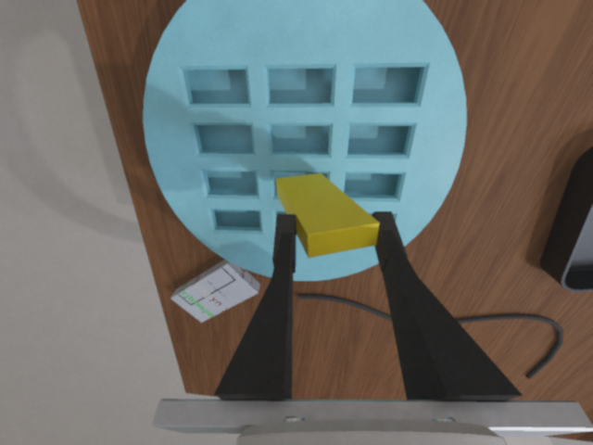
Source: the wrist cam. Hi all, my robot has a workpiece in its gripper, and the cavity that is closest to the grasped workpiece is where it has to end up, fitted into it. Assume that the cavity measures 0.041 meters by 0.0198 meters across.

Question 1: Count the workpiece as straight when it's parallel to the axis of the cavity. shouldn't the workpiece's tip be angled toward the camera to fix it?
yes
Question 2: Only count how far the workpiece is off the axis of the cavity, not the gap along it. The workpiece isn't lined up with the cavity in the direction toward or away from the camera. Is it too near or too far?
Too near
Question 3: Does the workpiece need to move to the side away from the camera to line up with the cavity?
Yes
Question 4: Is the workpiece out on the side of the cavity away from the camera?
No
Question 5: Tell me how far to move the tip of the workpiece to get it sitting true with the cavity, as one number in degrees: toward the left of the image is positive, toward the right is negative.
-17°
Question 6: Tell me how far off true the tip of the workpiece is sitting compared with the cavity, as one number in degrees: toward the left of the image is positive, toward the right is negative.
17°
